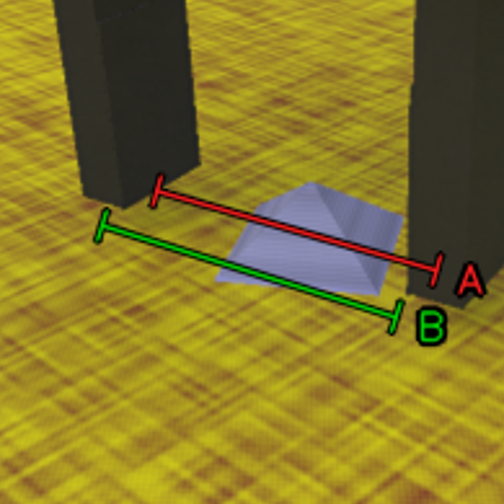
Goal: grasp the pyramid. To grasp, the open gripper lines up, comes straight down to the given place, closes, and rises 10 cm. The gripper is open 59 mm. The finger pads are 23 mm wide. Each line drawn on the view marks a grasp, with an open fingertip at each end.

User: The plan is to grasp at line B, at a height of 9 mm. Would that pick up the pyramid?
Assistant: No
